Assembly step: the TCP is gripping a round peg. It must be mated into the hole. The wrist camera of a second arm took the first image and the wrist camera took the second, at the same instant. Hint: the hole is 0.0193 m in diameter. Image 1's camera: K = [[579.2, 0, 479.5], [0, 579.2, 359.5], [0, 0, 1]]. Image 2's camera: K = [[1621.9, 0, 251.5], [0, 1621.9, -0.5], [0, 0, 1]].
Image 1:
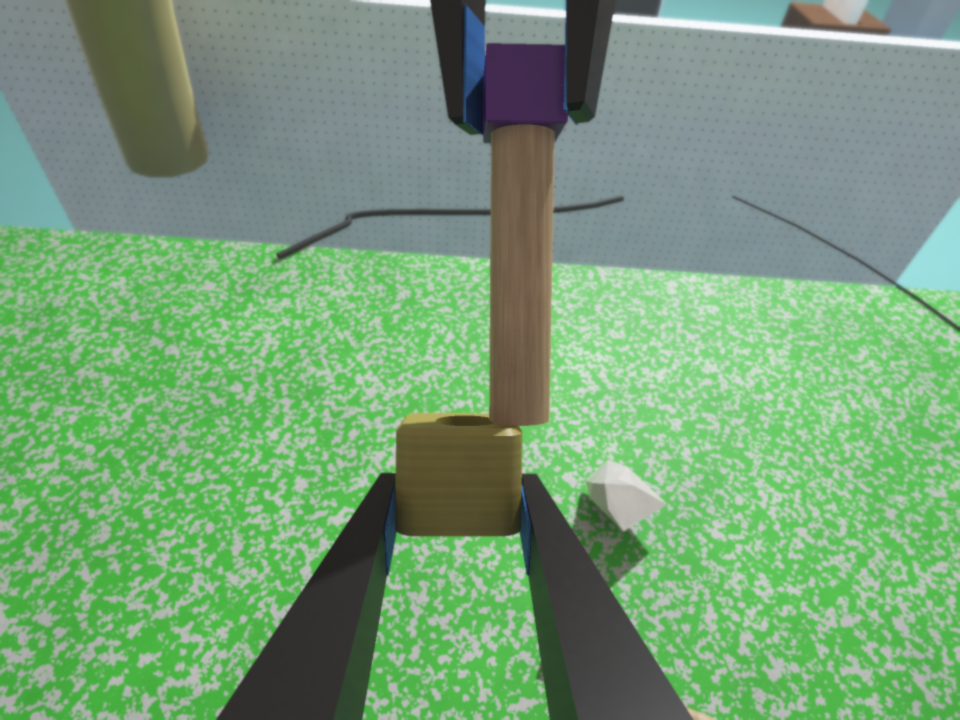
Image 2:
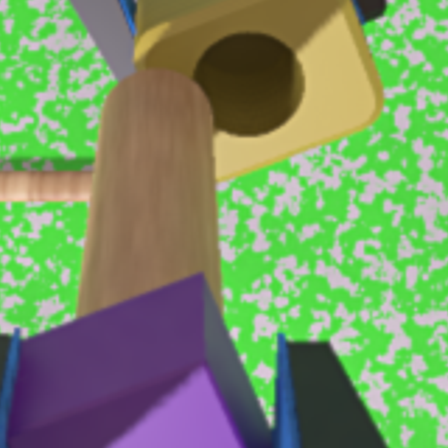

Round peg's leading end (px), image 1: (519, 419)
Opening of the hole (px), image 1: (466, 420)
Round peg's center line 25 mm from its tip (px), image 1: (520, 340)
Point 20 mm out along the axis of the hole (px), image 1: (466, 357)
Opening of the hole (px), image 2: (248, 85)
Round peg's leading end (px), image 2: (156, 121)
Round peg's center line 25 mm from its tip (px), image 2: (154, 179)
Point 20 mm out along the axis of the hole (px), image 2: (254, 131)
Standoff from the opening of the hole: 0 mm
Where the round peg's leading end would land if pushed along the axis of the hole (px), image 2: (156, 120)
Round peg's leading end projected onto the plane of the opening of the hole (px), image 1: (519, 420)

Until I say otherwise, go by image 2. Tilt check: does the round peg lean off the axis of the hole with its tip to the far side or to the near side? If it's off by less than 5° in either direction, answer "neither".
neither

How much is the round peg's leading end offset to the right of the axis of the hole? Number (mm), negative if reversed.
-16

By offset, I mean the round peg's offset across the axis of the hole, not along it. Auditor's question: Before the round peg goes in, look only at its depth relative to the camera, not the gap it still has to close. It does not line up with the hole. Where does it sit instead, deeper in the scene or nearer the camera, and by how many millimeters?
Deeper in the scene, 6 mm
